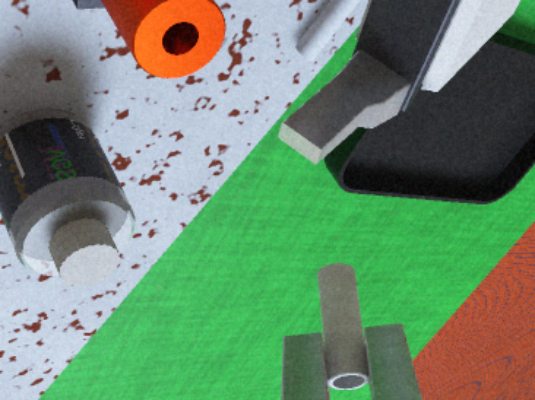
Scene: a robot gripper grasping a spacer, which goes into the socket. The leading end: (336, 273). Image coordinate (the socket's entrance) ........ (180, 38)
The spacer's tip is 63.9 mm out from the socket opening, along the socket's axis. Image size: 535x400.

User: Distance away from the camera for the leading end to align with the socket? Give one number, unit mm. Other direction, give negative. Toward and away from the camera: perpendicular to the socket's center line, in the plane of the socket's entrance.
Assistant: -5.6

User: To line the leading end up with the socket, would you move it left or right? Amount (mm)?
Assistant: 0.8 mm left

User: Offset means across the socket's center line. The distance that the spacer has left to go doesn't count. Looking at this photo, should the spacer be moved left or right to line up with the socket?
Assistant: It should be moved left.

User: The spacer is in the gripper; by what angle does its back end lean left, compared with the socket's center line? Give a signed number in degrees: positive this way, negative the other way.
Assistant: 22.1

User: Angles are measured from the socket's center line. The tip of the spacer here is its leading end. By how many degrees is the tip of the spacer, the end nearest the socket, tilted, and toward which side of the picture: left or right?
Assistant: 22.1° to the right

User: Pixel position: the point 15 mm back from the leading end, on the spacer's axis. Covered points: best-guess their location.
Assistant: (345, 351)

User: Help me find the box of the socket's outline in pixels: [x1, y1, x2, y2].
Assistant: [161, 21, 198, 55]

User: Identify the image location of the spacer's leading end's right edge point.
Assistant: (354, 268)

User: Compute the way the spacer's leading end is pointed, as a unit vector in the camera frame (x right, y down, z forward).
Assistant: [-0.09, -0.83, 0.55]

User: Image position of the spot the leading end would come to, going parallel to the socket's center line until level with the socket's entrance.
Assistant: (194, 54)
